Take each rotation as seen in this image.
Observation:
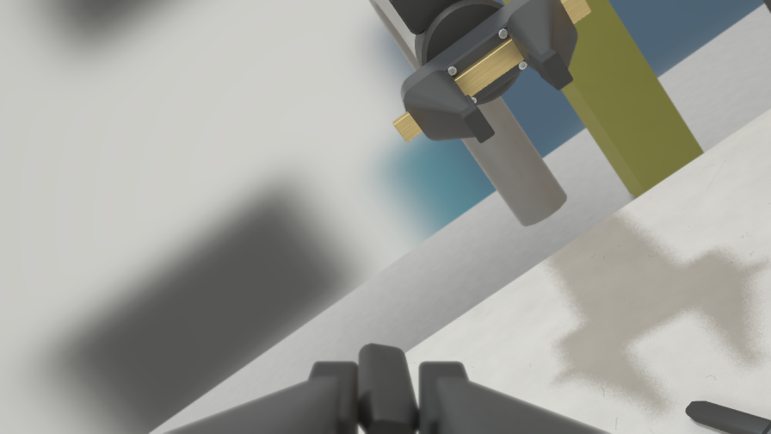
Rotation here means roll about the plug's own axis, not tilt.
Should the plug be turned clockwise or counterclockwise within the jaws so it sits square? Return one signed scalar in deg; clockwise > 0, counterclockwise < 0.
-10
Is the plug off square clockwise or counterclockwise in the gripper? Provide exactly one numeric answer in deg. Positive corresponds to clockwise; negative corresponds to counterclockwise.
10
